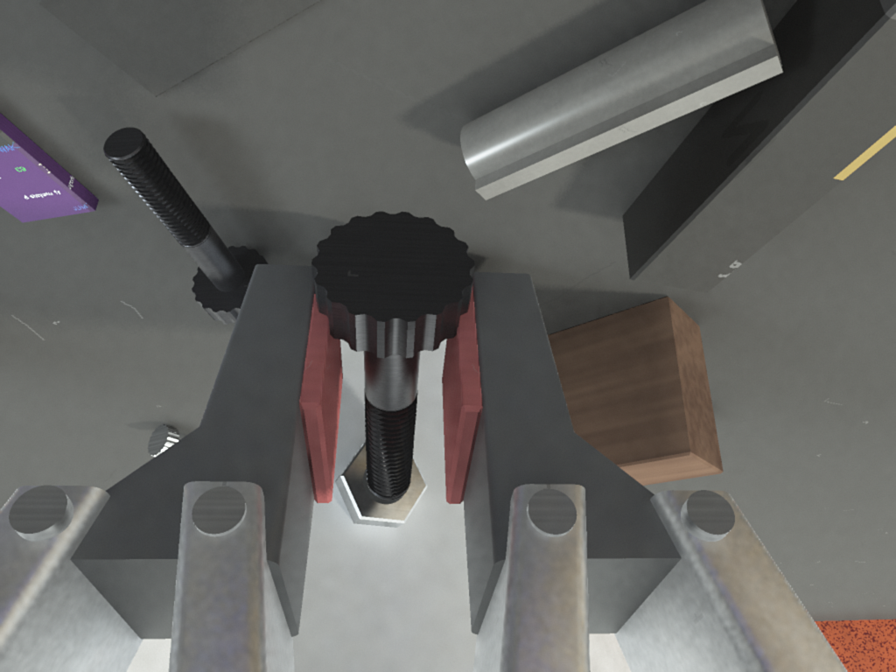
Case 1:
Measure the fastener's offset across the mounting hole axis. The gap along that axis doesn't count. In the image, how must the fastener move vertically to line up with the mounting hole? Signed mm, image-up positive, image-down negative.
+2.0 mm

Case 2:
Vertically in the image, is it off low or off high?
Low

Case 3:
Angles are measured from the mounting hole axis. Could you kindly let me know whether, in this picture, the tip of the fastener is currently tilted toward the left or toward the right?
The tip is tilted toward the right.

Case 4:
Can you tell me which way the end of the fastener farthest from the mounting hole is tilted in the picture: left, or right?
Left

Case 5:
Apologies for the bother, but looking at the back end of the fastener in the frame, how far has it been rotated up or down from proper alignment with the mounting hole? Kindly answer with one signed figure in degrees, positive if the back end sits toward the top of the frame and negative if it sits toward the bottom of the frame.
+15°

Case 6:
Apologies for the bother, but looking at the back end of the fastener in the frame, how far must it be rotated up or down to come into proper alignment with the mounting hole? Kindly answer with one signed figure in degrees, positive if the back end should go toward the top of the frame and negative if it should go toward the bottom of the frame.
-15°

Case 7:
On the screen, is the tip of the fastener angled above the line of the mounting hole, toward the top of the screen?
No

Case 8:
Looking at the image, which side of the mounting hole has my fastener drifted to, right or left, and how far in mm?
Left, 1.7 mm

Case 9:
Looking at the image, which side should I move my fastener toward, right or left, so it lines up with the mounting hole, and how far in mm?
Right, 1.7 mm

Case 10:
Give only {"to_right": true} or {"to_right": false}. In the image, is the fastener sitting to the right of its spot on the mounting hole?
{"to_right": false}
